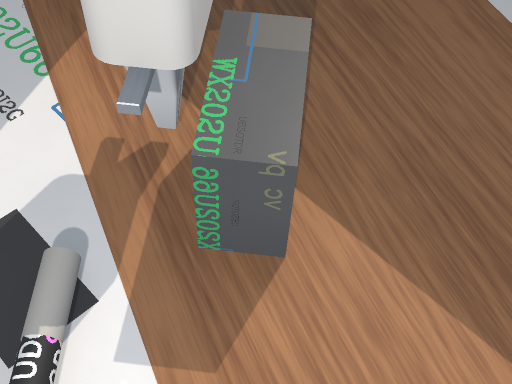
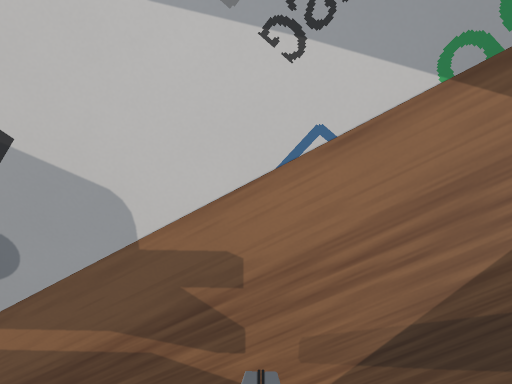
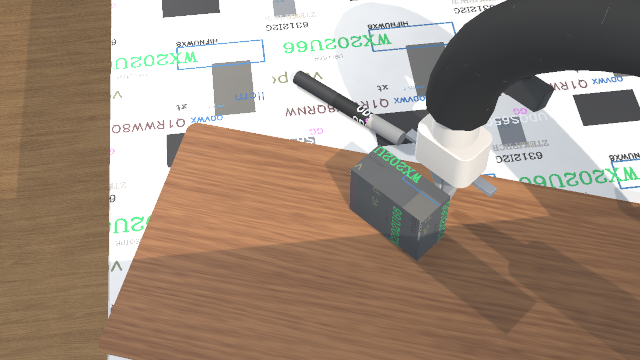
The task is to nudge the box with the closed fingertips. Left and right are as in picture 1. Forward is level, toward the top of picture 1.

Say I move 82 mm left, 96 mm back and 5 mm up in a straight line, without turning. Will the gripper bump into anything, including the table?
No
